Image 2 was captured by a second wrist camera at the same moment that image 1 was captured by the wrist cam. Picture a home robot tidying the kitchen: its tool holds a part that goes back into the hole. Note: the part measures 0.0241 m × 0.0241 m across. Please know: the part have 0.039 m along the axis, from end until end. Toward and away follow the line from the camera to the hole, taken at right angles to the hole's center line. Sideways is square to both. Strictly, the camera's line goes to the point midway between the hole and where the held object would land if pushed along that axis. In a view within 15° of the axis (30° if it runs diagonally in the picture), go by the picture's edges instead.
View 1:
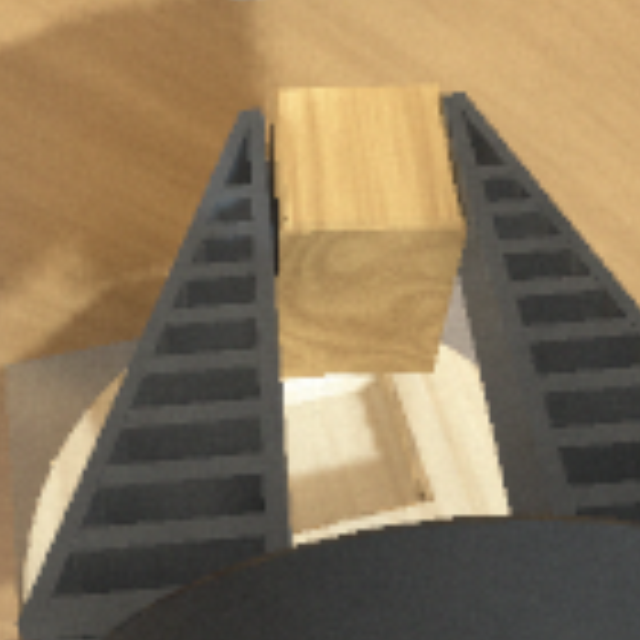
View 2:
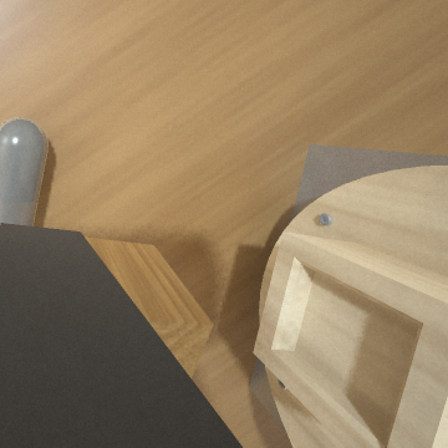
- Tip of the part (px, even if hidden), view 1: (345, 306)
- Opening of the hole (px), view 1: (336, 443)
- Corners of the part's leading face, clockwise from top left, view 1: (271, 248), (405, 244), (425, 369), (278, 375)
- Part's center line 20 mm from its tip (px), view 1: (354, 231)
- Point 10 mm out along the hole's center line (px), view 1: (338, 412)
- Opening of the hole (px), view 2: (331, 339)
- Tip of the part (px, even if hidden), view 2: (166, 323)
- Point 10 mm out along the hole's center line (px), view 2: (293, 334)
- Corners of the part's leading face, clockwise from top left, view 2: (157, 251), (213, 324), (176, 413), (134, 322)
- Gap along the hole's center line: 42.0 mm
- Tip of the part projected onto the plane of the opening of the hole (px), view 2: (333, 343)
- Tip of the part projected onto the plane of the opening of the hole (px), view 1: (334, 447)

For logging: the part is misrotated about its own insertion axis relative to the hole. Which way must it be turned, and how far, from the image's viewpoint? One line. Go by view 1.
counterclockwise 10 degrees

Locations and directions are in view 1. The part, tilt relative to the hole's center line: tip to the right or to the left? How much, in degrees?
Left, 1°

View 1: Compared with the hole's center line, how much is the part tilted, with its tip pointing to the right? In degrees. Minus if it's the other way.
-1

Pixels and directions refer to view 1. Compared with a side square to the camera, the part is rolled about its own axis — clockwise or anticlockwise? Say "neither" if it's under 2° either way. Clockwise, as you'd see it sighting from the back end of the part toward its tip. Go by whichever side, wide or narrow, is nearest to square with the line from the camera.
Anticlockwise

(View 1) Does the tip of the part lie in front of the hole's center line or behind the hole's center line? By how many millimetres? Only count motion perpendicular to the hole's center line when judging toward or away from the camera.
In front, 0.9 mm

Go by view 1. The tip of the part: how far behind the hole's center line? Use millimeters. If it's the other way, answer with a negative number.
-0.9

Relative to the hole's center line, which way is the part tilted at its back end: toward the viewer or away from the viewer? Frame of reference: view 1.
Toward

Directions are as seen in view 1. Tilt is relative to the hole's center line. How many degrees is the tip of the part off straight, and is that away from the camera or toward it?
4°, away from the camera

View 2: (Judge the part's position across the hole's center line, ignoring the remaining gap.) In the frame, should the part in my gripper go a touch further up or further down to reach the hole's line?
up

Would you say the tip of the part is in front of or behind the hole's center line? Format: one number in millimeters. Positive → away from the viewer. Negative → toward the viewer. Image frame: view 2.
-0.3

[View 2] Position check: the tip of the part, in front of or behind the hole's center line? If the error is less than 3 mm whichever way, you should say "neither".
neither
